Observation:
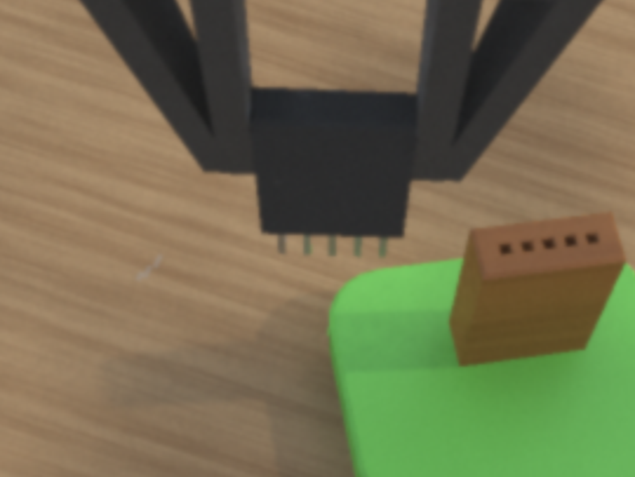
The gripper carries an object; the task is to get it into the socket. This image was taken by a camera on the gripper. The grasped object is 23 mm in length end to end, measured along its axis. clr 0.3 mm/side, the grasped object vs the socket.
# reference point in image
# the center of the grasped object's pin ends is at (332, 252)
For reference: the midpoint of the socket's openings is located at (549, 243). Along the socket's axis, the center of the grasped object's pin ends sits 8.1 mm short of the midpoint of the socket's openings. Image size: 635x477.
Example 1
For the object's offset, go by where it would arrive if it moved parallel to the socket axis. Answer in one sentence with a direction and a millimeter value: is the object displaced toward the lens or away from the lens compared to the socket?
It is displaced 12.7 mm toward the lens.
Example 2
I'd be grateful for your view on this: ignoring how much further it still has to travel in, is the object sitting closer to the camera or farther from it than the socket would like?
closer
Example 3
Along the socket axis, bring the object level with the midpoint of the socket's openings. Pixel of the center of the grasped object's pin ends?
(330, 297)
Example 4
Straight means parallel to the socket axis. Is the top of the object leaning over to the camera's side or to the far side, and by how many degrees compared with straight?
To the camera's side, 6 degrees.
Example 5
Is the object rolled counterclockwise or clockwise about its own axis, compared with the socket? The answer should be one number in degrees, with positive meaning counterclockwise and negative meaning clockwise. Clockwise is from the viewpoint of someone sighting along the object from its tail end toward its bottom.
-11
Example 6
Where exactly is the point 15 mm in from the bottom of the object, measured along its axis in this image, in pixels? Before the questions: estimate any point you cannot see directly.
(333, 164)
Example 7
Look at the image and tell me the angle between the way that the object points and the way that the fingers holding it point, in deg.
0
